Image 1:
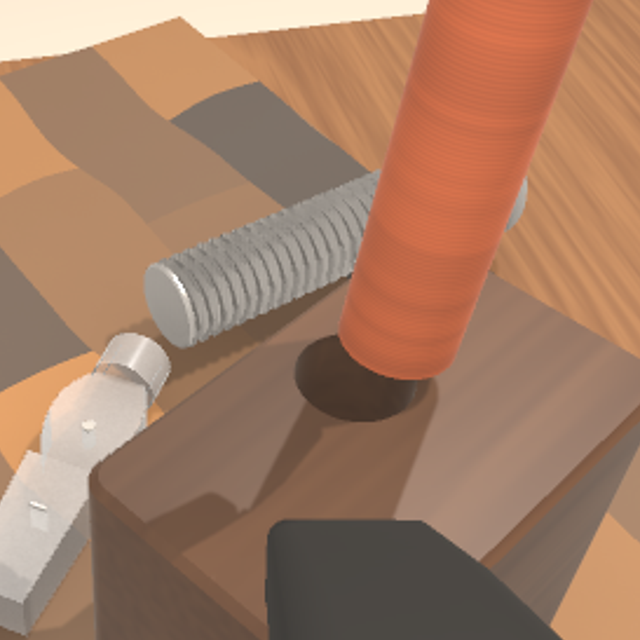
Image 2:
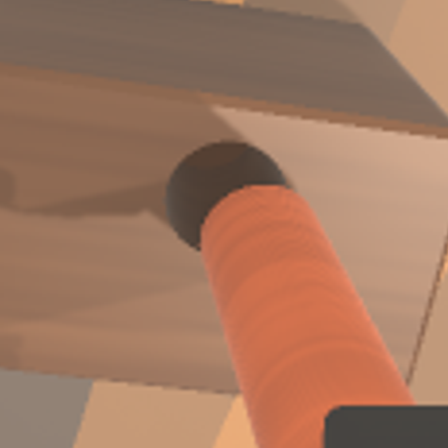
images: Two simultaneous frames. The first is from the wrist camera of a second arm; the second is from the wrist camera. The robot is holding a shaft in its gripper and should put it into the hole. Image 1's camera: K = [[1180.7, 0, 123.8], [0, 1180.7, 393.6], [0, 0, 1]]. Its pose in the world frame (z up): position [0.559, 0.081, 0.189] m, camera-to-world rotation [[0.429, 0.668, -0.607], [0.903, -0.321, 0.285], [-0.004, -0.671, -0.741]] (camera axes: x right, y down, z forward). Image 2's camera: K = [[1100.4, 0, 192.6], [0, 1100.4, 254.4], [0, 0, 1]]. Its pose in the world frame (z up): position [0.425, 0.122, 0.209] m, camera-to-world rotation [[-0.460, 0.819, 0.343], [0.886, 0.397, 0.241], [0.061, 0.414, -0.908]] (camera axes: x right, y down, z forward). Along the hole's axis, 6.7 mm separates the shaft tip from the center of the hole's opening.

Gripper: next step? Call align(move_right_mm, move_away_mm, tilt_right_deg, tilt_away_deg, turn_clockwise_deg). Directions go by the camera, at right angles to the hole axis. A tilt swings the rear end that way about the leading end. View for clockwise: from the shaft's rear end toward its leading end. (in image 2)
align(-3.0, -4.2, -3, -3, 0)
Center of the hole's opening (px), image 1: (355, 376)
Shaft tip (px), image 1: (397, 337)
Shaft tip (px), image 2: (260, 240)
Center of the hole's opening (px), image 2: (226, 200)
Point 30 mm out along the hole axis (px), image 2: (249, 296)
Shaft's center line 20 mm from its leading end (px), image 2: (290, 314)
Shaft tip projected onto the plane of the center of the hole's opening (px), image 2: (254, 221)
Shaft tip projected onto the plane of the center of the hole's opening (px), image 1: (389, 370)
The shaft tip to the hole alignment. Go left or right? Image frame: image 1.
Left
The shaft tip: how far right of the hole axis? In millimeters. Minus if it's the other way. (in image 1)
+5
